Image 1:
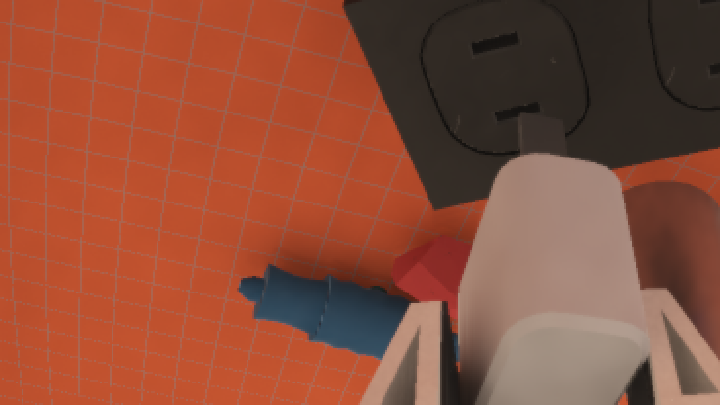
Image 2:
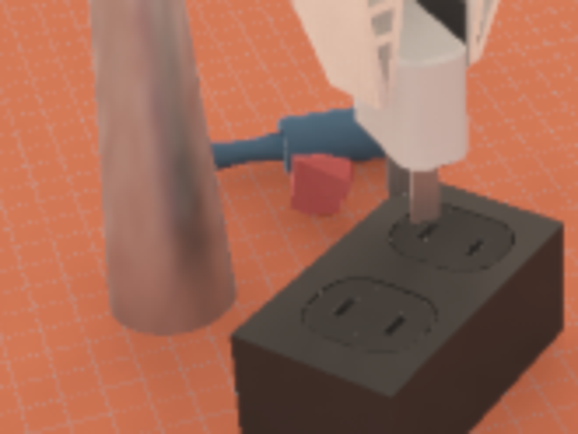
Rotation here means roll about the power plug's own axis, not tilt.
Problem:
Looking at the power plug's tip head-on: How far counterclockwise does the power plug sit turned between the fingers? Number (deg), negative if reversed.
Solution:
18
